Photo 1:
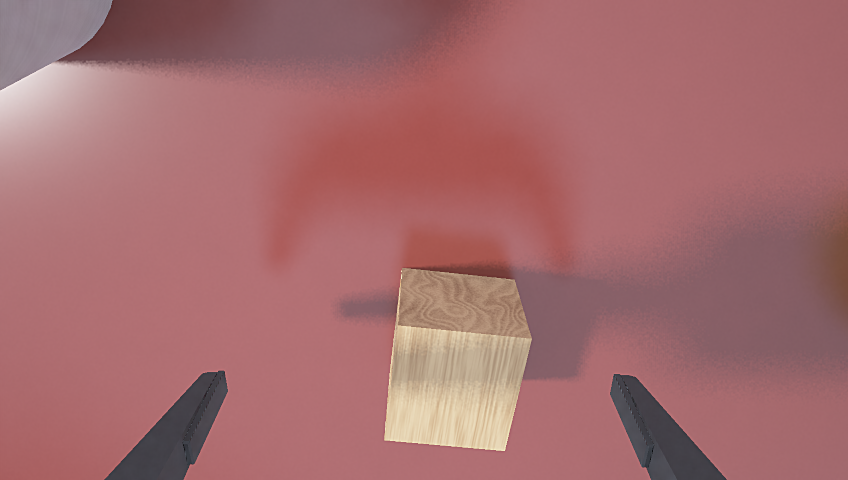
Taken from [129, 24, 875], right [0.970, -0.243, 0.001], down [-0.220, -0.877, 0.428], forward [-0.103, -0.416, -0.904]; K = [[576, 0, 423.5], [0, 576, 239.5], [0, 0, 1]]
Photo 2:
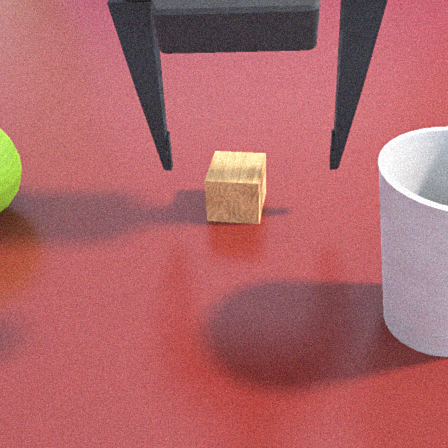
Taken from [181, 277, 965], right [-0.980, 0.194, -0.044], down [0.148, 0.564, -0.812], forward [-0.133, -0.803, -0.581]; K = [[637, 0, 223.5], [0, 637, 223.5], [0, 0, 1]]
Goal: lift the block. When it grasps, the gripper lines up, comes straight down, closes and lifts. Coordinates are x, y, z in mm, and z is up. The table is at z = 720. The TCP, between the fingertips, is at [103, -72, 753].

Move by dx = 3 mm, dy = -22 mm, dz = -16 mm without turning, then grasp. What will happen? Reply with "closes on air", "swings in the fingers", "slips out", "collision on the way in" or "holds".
holds

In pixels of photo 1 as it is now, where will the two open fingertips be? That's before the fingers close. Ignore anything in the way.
[279, 400] and [614, 402]
